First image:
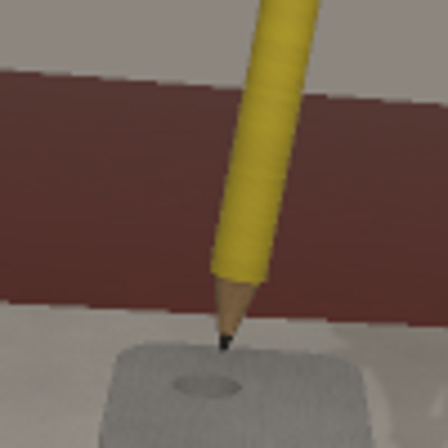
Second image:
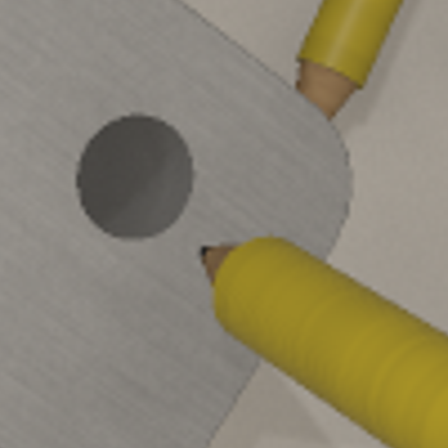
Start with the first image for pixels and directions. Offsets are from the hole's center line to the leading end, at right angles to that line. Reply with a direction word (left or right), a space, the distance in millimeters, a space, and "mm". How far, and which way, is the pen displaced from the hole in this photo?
right 2.4 mm

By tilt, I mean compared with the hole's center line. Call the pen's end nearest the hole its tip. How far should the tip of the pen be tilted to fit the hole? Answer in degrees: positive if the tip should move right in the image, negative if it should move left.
+7°

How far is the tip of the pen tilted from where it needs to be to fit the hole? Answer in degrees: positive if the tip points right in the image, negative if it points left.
-7°

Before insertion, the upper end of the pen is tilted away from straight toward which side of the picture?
Right

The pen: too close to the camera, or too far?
Too far

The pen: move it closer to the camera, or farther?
Closer

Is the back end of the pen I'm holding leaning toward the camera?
No.

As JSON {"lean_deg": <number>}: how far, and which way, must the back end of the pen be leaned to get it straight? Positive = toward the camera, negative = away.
{"lean_deg": 4}

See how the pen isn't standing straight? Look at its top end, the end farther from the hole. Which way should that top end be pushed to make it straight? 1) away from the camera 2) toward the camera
2
